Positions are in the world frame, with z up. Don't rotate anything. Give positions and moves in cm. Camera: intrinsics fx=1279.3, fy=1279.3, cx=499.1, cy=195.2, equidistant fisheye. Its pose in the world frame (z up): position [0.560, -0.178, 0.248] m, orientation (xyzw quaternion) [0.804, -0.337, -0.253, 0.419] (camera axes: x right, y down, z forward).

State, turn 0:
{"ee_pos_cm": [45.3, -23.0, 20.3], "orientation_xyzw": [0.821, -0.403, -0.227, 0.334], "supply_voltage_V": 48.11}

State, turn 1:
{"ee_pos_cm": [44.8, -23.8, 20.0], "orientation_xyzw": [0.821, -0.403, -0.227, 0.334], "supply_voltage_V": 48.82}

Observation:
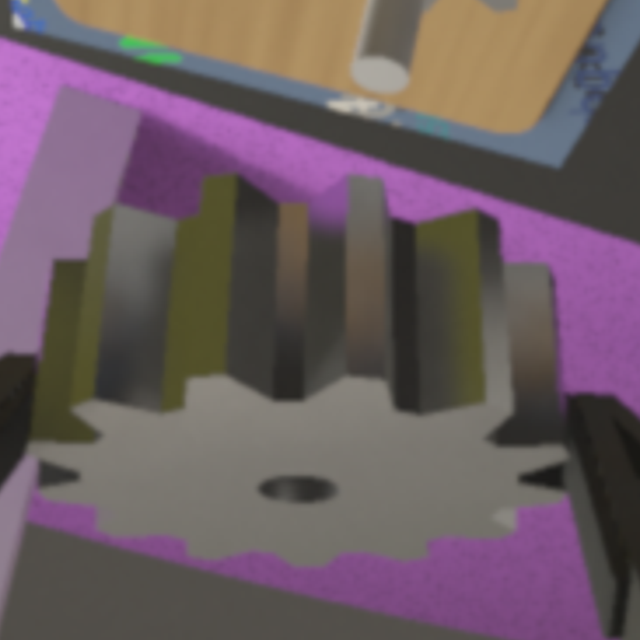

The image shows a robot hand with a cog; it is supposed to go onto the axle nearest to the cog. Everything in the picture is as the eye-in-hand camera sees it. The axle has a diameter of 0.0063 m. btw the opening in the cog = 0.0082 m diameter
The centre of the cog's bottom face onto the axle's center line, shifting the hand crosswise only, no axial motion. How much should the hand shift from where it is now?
[1.0, 0.2, 0.0]
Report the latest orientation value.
[0.821, -0.403, -0.227, 0.334]
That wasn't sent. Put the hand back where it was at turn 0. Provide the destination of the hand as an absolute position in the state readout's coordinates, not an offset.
[45.3, -23.0, 20.3]
